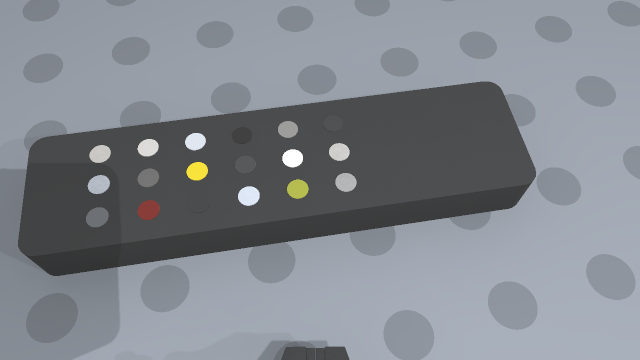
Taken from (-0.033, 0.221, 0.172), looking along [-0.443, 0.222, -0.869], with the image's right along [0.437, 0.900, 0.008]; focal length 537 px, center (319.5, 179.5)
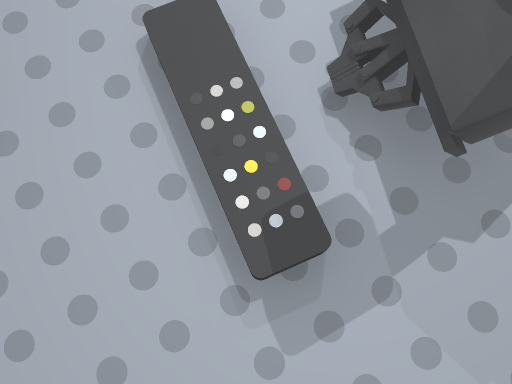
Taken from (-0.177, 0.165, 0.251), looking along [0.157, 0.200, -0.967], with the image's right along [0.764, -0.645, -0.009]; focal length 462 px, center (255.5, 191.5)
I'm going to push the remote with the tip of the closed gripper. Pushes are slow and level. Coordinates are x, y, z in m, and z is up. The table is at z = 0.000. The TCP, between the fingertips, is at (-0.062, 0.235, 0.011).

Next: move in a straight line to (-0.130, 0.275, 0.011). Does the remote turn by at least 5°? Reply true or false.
true

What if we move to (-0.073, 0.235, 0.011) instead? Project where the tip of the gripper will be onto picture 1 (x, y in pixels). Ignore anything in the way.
(299, 323)
